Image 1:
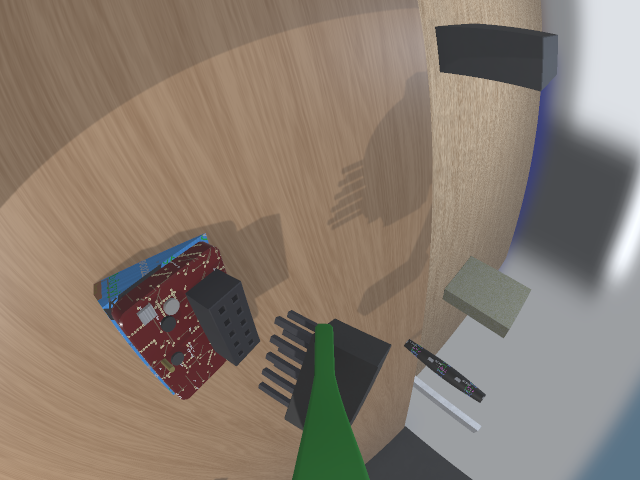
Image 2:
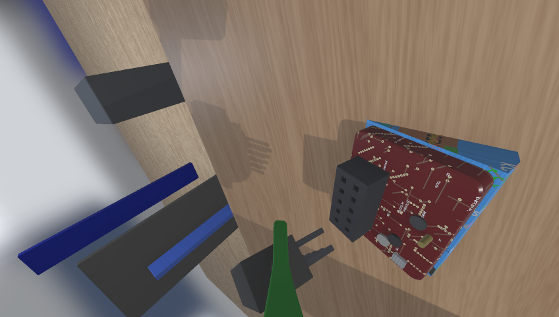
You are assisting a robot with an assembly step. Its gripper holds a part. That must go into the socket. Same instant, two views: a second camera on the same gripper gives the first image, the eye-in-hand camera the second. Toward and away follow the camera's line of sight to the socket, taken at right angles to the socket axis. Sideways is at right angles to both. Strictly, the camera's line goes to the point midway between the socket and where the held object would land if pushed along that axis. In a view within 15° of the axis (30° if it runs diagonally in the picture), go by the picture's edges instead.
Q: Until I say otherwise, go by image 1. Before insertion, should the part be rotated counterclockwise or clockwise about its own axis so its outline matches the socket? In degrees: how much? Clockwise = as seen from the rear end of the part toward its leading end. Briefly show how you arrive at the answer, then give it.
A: Across its leading end, its midline runs from (265, 382) to (283, 313)
Matched to the socket, that would run from (278, 370) to (268, 325)
So it's rolled about 29° clockwise
Final answer: 29° counterclockwise
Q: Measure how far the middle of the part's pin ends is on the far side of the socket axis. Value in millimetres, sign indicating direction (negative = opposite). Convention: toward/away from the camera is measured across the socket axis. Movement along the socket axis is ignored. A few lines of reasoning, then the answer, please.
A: Image 1: leading end at (273, 351), socket at (238, 328)
Image 2: leading end at (312, 245), socket at (344, 206)
Let g be the gap along the axis, d the offset away from image 1's camera, and s the offset downward in image 1
s ≈ 0.7 mm
In image 1 it looks 16.1 mm out along the axis: 0.82 g + 0.57 d = 16.1
In image 2 it looks 24.5 mm out along the axis: 0.82 g - 0.34 d - 0.46 s = 24.5
Solving: g = 26.3 mm, d = -9.6 mm
Final answer: -9.6
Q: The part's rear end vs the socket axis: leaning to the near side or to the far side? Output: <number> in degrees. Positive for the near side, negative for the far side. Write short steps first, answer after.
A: Leading end at (273, 351)
30 mm back along its center line: (342, 389)
If it were straight, that would be at (342, 386)
The difference has a component of 1.2 px to the far side
At about 0.56 px/mm, that's 1.2 / 0.56 = 2.1 mm
Its rear end leans asin(2.1 / 30) = 4° that way, so its leading end points to the near side
Final answer: -4
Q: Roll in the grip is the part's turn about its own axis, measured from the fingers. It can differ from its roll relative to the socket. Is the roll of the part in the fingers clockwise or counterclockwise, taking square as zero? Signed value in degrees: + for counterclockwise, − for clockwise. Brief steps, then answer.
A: Across its leading end, its midline runs from (265, 382) to (283, 313)
Square in the fingers, that would run from (277, 372) to (270, 323)
So it's rolled about 26° clockwise
Final answer: -26
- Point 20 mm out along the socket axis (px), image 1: (271, 348)
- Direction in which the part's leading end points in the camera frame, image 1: [-0.85, -0.33, 0.41]
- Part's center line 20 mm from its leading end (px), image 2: (278, 265)
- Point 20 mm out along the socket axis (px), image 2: (316, 222)
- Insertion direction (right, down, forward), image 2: [0.85, -0.33, 0.41]
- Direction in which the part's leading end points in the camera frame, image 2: [0.85, -0.27, 0.46]
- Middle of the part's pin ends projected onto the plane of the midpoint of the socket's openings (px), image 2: (348, 221)
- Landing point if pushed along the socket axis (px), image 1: (227, 322)
